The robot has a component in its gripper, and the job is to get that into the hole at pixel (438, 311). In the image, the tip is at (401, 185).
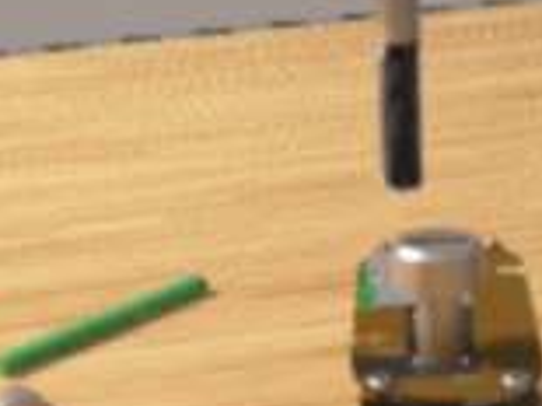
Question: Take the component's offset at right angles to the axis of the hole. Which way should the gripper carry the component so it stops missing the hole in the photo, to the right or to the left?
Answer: It should carry it to the right.

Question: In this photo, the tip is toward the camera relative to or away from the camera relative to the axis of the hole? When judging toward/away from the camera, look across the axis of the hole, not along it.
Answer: Toward
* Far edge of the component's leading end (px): (401, 179)
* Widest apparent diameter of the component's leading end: 44 px
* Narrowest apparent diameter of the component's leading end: 13 px
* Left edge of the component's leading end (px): (379, 185)
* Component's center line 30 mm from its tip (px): (397, 16)
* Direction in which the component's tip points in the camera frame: [0.05, 0.97, 0.25]

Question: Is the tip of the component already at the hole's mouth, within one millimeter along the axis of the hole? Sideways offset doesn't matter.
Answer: No
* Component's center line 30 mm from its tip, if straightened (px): (394, 16)
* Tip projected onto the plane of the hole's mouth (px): (406, 322)
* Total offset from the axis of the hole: 7.6 mm
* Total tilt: 1.0°
